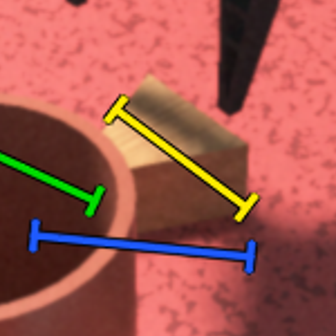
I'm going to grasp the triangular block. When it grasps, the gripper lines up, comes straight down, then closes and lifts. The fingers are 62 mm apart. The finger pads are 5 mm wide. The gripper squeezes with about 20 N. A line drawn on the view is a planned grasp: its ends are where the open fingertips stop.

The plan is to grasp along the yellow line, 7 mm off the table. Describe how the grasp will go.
It's held firmly, and lifts cleanly.
